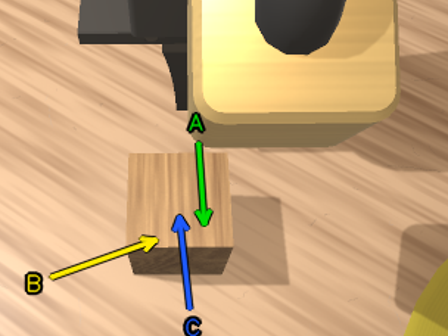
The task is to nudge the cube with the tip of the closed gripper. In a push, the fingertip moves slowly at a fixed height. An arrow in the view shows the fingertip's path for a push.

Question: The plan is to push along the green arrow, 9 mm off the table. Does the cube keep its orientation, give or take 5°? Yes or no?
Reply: No
